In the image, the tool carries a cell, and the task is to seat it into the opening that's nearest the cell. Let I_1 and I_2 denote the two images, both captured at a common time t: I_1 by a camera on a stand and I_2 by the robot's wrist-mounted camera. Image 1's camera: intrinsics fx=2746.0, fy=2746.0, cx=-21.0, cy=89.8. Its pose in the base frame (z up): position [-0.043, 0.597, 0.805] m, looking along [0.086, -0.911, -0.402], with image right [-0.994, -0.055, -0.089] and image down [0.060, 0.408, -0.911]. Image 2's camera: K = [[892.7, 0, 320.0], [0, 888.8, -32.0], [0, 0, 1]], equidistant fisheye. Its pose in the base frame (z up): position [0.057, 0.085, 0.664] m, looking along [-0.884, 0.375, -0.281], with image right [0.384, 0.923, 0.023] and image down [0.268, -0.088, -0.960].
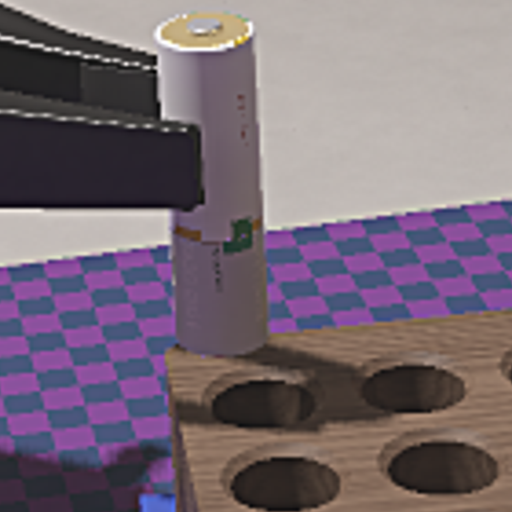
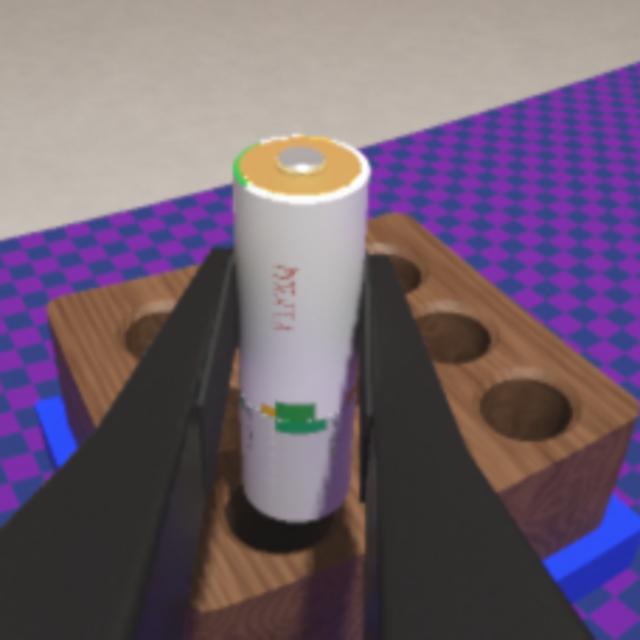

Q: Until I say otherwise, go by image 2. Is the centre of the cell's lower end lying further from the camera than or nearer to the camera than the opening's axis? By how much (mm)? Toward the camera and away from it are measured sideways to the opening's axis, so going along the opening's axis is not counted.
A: Nearer, 6.4 mm
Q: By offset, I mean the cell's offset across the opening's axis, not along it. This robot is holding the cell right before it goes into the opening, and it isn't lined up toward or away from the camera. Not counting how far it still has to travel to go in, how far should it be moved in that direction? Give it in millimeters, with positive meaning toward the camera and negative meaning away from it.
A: -6.4 mm
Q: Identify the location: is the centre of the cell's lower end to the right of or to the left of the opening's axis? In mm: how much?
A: Right, 3.1 mm
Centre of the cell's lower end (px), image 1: (223, 335)
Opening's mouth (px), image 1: (263, 397)
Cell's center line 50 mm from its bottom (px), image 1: (208, 103)
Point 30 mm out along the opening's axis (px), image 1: (255, 262)
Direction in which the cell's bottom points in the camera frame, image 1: [0.09, 0.91, 0.40]
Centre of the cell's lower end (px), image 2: (296, 483)
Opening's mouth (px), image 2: (279, 506)
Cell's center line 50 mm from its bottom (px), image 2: (299, 255)
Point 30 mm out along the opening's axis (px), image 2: (278, 398)
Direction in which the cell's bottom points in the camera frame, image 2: [-0.02, 0.96, 0.28]
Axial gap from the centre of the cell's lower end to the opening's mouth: 14.6 mm
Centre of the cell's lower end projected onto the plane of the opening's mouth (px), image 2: (296, 531)
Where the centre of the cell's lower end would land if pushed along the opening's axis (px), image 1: (227, 400)
